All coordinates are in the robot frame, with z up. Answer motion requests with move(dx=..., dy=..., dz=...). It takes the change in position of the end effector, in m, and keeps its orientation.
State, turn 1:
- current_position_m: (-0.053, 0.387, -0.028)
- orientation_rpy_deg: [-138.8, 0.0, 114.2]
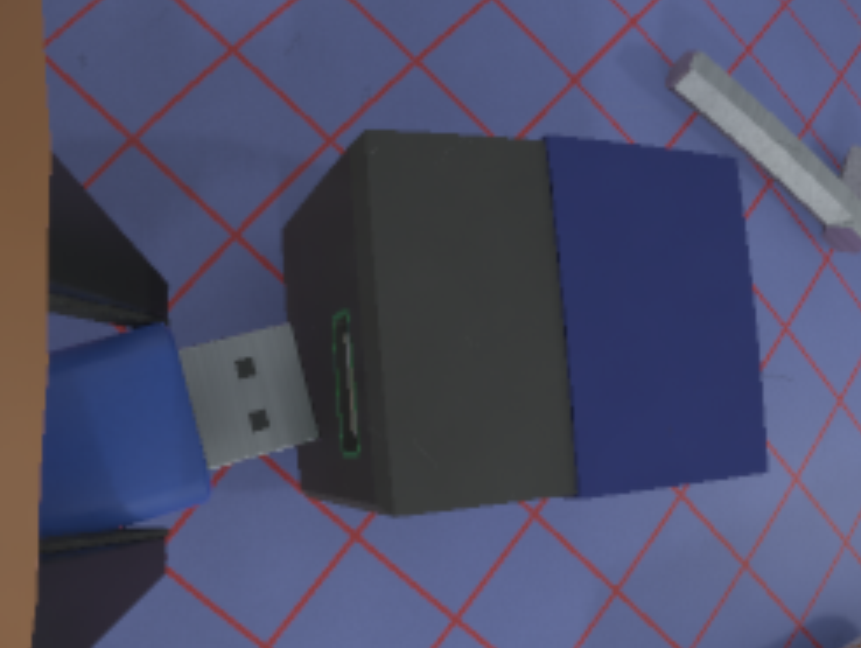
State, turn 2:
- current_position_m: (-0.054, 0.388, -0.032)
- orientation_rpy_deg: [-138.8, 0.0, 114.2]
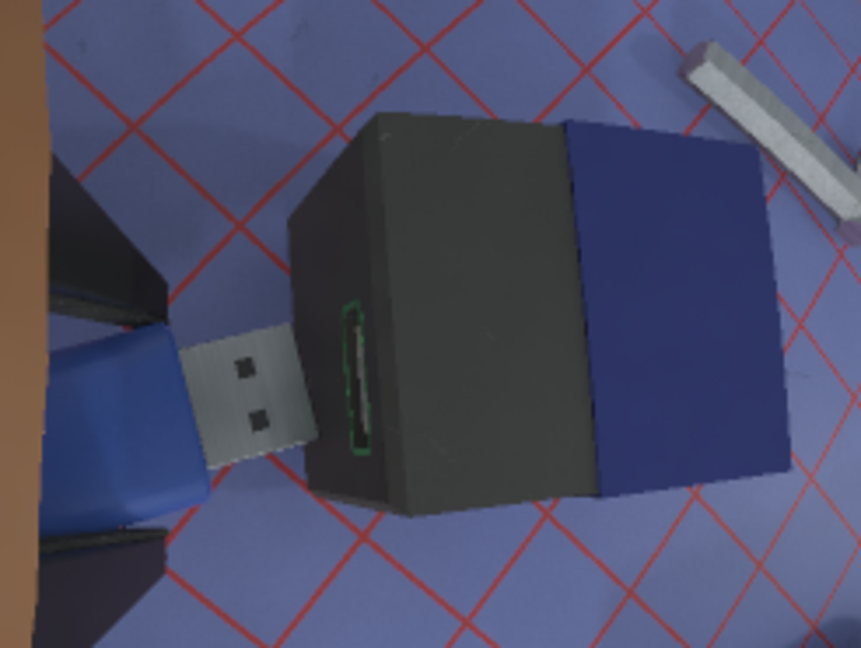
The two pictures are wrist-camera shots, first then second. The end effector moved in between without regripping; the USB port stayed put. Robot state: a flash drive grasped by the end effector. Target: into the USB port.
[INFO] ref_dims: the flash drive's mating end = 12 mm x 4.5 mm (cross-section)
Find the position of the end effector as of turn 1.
(-0.053, 0.387, -0.028)
